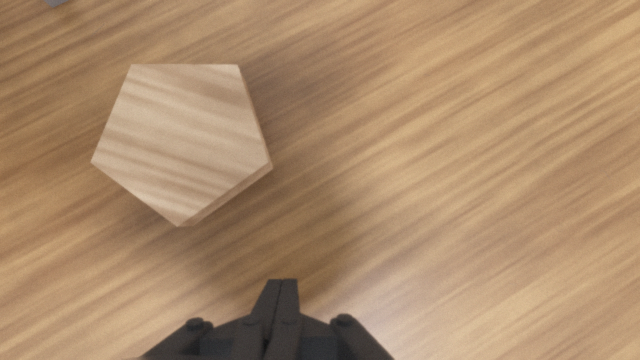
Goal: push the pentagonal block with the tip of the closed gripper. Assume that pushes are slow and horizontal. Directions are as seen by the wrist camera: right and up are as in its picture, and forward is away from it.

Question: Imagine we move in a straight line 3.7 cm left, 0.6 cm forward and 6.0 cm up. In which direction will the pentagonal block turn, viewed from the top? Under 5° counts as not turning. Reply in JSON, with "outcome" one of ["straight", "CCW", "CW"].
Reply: {"outcome": "straight"}
